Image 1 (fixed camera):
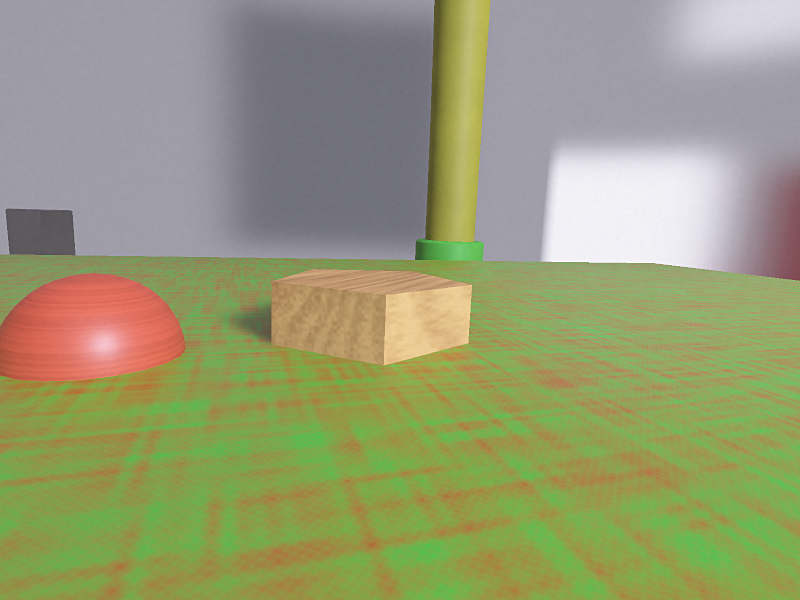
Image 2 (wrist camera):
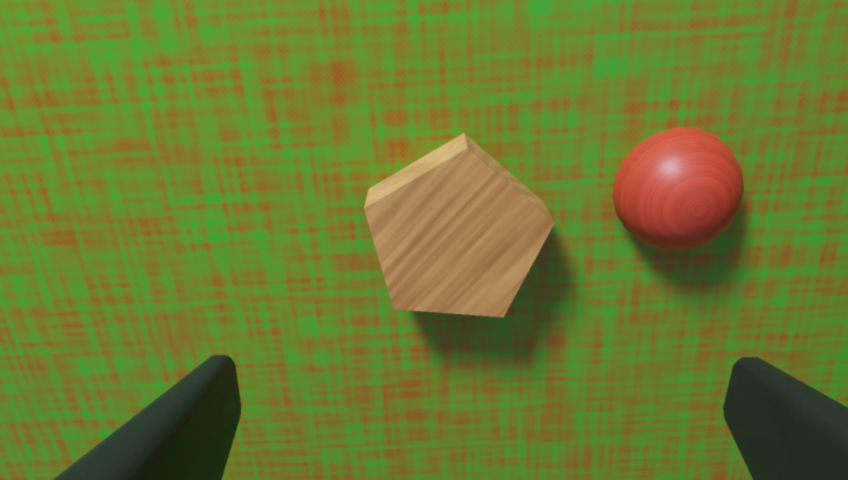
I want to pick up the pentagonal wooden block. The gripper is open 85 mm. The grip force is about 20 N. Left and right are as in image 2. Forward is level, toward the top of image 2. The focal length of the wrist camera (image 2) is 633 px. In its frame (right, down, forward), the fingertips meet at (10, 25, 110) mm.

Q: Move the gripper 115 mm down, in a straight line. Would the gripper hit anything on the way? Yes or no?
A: No

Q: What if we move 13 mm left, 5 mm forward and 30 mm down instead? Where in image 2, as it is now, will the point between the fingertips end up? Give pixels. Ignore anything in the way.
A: (409, 280)

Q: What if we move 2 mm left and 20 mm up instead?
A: (481, 468)

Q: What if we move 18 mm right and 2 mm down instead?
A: (584, 378)

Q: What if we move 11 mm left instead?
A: (420, 384)

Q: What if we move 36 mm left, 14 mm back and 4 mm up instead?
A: (280, 463)

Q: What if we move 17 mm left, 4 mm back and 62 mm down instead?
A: (400, 255)
